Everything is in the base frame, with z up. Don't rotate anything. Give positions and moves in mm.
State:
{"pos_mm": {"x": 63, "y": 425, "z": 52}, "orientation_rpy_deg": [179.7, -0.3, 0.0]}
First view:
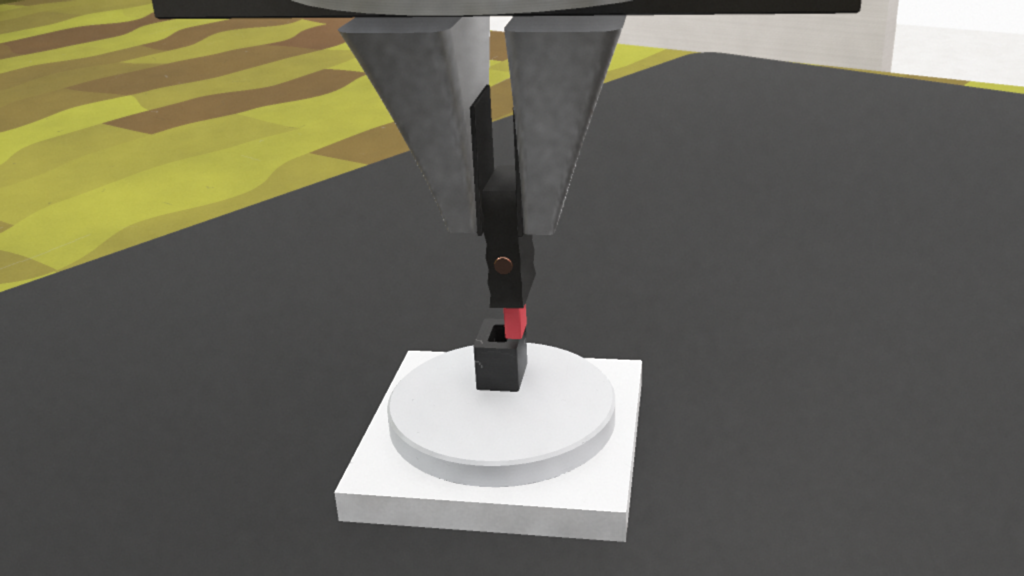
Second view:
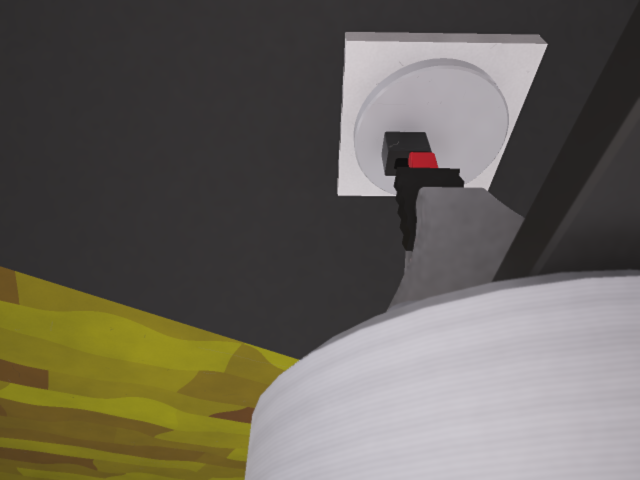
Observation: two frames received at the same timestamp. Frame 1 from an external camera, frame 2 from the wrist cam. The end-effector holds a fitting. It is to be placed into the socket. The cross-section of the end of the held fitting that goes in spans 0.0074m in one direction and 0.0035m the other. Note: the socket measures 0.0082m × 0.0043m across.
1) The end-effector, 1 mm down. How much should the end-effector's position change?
{"x": 0, "y": 0, "z": -1}
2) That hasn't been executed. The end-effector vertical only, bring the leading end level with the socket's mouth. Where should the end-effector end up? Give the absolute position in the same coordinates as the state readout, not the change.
{"x": 63, "y": 425, "z": 50}
